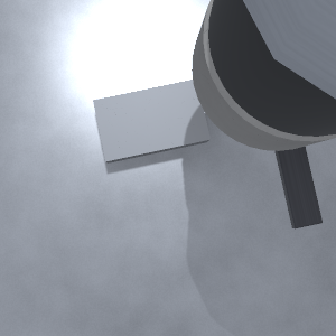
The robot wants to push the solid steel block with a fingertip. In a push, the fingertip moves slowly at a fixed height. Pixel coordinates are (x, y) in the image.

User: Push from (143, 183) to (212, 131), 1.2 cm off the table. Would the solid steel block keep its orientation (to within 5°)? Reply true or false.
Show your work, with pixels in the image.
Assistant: In the image, it goes mostly right.
The center of mass is at (151, 122).
The push's line passes below the center of mass.
Pushing right, below the center of mass, turns it counterclockwise.
Answer: false
